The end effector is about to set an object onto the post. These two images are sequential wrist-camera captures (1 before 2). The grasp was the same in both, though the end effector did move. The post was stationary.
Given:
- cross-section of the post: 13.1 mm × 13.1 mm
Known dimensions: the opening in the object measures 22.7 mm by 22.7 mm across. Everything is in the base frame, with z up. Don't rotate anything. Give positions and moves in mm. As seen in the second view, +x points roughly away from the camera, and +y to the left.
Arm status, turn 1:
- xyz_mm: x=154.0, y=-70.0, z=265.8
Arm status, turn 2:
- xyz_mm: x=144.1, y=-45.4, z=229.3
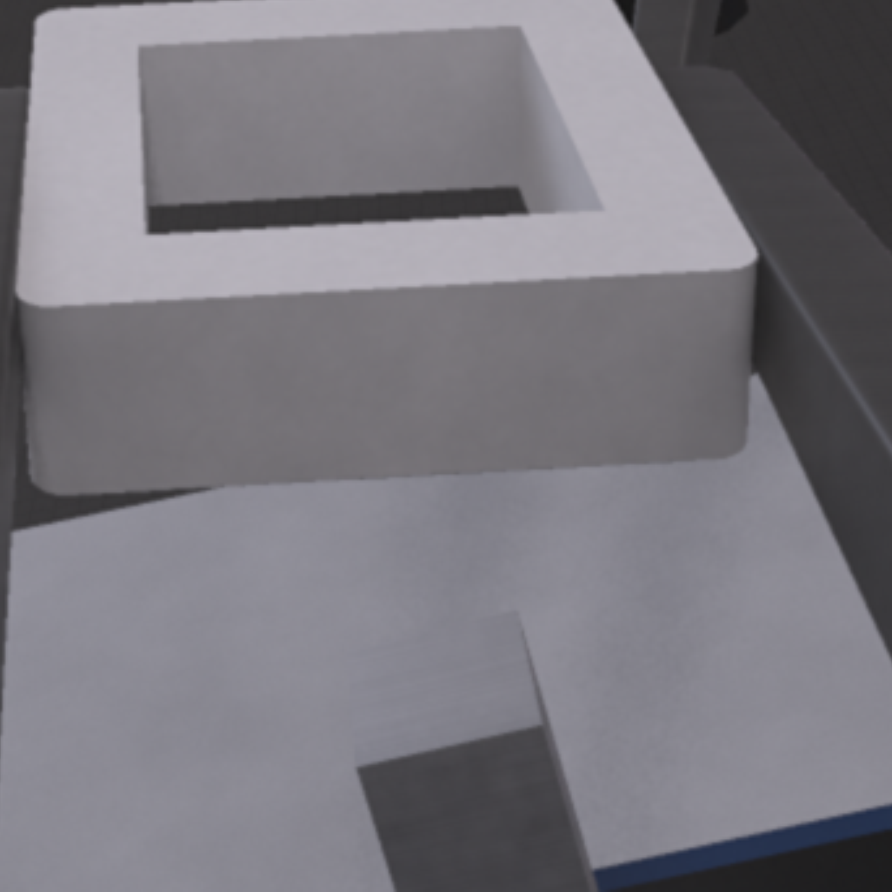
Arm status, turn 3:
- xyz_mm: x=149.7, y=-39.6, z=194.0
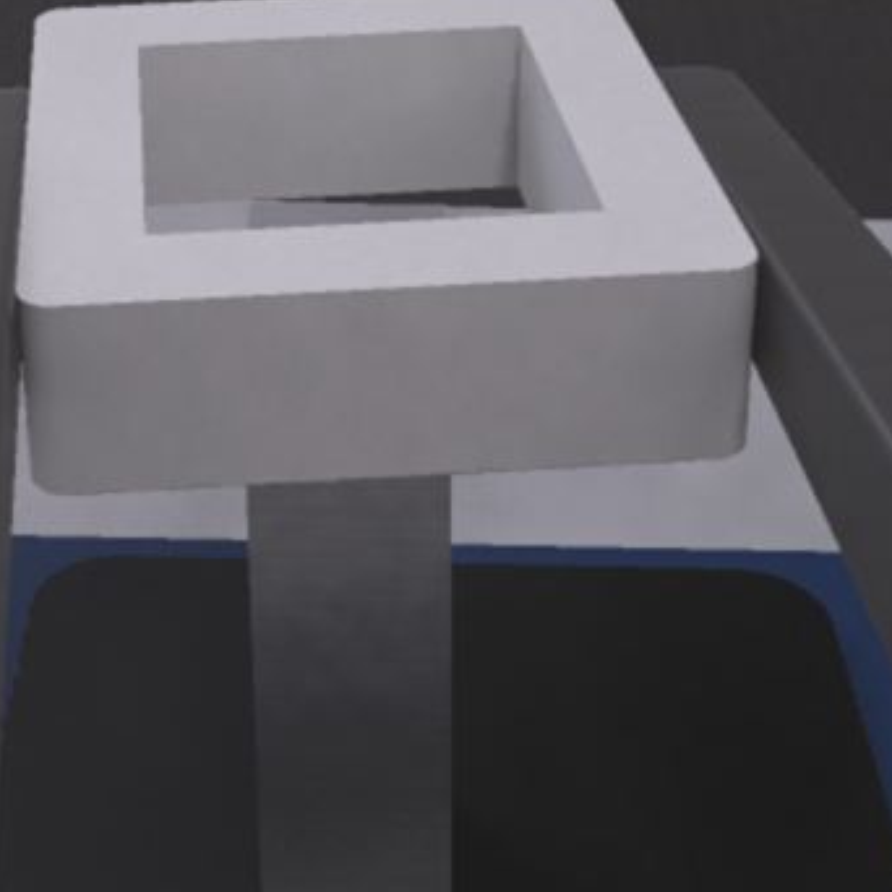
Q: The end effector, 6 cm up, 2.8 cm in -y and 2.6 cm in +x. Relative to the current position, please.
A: x=26.0, y=-28.0, z=60.0
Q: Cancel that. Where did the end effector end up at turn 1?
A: x=154.0, y=-70.0, z=265.8
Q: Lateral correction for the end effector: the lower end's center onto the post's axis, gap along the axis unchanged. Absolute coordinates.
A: x=166.8, y=-38.2, z=194.0
